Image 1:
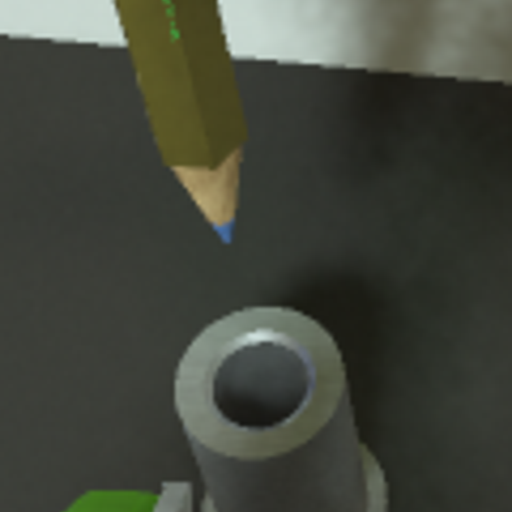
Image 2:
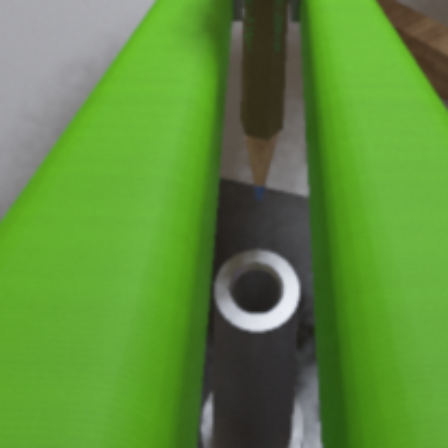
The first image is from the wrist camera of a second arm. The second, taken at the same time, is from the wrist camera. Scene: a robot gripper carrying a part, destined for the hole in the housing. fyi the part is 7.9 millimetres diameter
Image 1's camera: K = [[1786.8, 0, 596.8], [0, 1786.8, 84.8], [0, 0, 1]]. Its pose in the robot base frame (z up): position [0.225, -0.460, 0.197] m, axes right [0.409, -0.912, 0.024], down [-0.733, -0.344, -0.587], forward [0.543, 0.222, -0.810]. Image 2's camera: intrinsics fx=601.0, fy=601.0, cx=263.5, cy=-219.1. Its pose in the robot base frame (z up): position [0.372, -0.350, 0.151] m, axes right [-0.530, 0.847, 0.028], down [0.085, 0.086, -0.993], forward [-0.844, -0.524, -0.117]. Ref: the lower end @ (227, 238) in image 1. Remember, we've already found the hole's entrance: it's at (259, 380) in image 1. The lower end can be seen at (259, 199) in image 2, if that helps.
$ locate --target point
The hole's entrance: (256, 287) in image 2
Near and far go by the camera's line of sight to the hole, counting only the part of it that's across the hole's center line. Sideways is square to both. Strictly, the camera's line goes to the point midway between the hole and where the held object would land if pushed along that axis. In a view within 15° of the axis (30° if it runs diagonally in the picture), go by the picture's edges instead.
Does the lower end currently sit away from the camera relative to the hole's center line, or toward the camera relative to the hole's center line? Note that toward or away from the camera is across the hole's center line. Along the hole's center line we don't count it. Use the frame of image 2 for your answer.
toward
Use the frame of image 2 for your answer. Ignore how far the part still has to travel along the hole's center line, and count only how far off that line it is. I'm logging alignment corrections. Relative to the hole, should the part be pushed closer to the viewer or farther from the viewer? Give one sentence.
It should be pushed farther from the viewer.
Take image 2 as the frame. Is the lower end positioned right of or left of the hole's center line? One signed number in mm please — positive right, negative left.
0.0
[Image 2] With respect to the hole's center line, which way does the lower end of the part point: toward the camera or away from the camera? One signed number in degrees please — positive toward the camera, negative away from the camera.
-2
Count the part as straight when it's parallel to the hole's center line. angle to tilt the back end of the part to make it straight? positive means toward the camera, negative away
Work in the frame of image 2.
-2°
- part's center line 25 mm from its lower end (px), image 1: (179, 56)
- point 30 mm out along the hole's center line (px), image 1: (212, 214)
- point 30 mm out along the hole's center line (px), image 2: (261, 142)
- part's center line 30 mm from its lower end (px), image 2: (264, 48)
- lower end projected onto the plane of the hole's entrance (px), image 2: (256, 303)
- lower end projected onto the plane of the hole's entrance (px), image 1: (259, 352)
